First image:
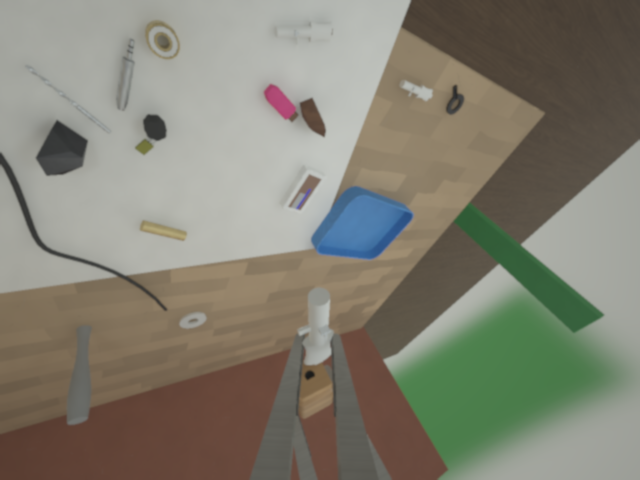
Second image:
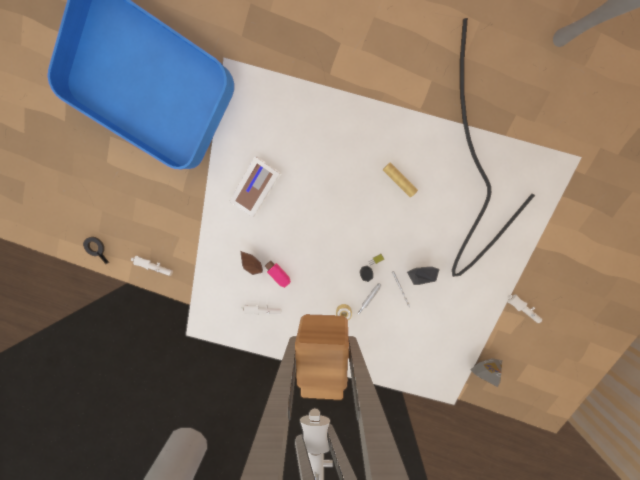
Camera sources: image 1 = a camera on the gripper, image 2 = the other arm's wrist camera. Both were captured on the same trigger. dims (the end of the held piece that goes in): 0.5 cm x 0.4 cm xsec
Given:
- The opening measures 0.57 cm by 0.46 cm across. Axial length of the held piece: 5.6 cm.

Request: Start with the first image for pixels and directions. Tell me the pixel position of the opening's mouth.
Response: (309, 375)
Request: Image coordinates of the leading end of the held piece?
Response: (317, 360)
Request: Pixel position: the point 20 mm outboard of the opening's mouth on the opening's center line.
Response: (308, 359)
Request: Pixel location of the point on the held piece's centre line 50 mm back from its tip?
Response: (318, 305)
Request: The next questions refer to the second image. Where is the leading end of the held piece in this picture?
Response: (314, 413)
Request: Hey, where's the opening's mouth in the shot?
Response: (323, 380)
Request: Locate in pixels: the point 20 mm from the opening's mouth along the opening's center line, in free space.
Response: (323, 410)
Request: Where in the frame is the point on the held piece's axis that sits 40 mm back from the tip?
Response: (316, 467)
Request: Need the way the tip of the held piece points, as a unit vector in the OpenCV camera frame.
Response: [-0.01, -0.93, -0.36]
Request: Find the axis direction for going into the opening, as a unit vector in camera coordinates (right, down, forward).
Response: [0.00, -0.92, -0.39]
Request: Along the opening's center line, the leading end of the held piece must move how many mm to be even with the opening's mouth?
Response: 19.0 mm
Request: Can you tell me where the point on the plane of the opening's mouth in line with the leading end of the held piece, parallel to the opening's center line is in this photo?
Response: (314, 384)
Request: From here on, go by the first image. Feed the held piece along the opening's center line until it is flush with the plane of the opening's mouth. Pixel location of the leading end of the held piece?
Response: (317, 376)
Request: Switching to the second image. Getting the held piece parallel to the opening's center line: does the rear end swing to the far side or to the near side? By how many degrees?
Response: Far side, 2.0°
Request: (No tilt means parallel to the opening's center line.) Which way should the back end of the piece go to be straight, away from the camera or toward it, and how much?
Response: Away from the camera, 2.0 degrees.
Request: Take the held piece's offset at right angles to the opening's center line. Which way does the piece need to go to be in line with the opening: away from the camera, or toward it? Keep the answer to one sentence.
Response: It needs to go away from the camera.
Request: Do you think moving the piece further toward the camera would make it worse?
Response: Yes
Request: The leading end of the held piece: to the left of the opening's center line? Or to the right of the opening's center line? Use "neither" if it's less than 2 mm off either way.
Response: Left
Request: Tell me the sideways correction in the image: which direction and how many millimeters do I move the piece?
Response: Right, 4.0 mm
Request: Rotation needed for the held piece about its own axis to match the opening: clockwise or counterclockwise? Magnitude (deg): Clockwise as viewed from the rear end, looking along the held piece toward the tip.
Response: Counterclockwise, 1.3°
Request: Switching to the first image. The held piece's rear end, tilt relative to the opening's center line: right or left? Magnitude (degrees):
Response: Right, 0.4°
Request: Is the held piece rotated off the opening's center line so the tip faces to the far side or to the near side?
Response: Far side
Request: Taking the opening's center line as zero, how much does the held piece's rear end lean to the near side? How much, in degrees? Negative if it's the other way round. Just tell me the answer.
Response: 2.0
